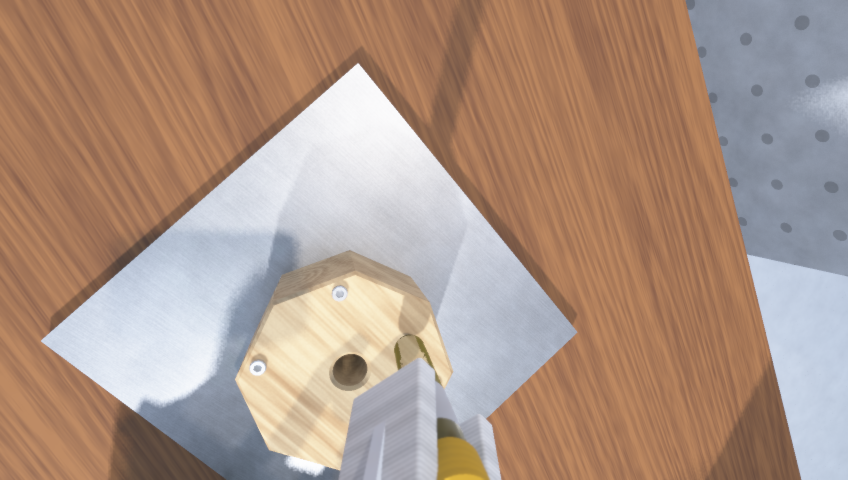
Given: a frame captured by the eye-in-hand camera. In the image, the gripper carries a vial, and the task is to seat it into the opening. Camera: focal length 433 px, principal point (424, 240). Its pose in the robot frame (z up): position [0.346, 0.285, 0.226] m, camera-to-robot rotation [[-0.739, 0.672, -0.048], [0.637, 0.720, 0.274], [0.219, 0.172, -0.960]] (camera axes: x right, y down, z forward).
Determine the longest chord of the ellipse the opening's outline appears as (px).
36

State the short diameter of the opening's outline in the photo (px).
32

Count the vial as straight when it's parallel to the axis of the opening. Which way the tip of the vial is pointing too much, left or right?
It points too much to the right.

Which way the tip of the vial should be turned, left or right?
It should be turned to the left.

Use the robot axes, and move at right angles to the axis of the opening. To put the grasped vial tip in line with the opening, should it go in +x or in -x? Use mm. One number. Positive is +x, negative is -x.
23

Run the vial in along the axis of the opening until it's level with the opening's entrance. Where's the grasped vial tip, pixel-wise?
(406, 343)

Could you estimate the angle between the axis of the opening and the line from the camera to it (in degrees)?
26.8

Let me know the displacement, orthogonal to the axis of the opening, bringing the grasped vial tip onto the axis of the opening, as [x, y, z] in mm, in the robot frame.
[22.8, -7.3, 0.0]

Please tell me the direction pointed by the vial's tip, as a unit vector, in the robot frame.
[0.00, 0.13, -0.99]

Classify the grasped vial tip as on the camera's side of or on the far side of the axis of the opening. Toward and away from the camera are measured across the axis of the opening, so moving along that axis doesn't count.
Camera's side

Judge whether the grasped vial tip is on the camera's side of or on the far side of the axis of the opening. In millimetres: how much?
4 mm to the camera's side

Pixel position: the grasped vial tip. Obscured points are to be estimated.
(409, 349)

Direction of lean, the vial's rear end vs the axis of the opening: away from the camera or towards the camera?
Towards

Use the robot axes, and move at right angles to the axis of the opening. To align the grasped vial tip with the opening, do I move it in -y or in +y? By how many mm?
7 mm -y

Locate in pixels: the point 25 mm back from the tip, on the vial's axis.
(417, 374)

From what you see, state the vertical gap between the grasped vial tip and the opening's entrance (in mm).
5

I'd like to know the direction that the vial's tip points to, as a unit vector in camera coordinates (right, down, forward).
[-0.14, -0.08, 0.99]

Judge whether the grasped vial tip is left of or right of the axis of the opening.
Right

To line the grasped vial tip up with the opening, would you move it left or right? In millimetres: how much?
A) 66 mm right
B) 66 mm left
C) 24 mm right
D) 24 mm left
D
